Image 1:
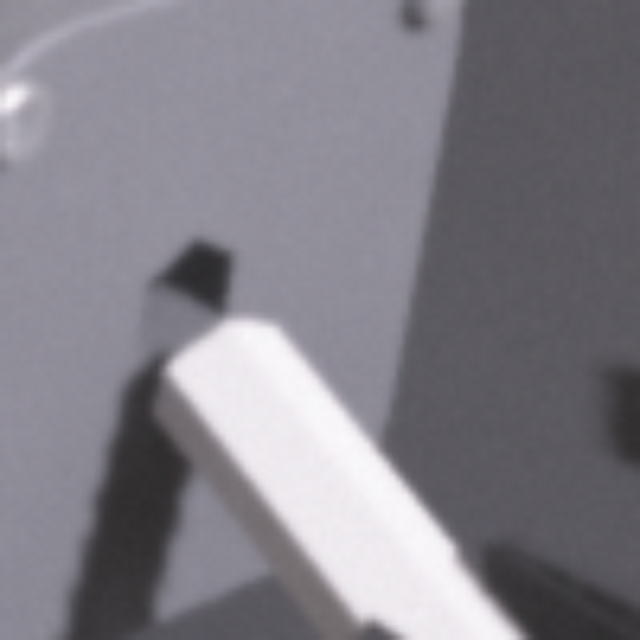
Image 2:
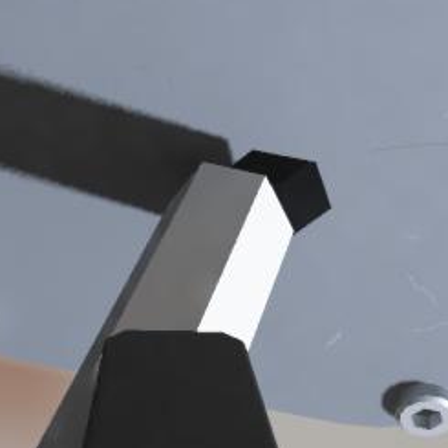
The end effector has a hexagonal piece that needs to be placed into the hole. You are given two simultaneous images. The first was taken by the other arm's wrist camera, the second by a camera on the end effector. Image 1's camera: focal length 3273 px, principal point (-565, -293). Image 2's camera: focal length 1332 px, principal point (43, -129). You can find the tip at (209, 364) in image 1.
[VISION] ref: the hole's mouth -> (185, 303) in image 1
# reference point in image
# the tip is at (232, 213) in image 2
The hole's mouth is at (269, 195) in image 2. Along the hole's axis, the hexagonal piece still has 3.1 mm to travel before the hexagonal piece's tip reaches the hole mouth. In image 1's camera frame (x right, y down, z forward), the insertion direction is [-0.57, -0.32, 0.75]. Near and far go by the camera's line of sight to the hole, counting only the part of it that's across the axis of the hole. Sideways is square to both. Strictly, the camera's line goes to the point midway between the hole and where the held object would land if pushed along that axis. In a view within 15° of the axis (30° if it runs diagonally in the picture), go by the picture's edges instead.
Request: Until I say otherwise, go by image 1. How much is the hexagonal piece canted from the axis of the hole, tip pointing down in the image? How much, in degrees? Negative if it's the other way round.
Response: -19
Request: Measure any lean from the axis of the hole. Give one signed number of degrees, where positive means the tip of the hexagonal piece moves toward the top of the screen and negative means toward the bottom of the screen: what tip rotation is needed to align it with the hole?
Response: -19
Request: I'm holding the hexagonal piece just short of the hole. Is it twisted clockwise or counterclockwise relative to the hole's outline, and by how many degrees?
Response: Counterclockwise, 12 degrees.
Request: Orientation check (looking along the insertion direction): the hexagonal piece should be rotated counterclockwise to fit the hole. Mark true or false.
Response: False
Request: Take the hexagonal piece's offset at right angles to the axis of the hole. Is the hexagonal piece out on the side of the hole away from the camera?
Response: Yes
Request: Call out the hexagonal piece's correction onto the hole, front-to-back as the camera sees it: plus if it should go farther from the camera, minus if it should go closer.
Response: -2.0 mm
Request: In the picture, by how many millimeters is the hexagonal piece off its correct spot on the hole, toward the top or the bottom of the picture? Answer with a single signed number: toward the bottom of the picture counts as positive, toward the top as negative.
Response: +2.9 mm
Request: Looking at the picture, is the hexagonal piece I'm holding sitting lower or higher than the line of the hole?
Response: lower
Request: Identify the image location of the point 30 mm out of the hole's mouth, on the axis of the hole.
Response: (522, 511)
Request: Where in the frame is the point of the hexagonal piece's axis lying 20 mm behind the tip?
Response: (378, 581)
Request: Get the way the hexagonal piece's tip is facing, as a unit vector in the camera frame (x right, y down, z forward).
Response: [-0.43, -0.61, 0.67]
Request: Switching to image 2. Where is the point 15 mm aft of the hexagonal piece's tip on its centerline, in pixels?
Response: (181, 321)
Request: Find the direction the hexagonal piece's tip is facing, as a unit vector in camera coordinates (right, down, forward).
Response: [0.37, -0.32, 0.87]
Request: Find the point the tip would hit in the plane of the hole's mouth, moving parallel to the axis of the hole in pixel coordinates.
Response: (231, 187)
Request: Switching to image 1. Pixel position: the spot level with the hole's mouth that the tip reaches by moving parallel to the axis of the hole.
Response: (177, 344)
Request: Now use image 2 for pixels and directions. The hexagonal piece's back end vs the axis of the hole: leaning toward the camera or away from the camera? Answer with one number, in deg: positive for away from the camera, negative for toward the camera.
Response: -12
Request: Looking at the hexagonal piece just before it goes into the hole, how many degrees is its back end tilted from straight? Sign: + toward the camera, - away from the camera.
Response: +12°
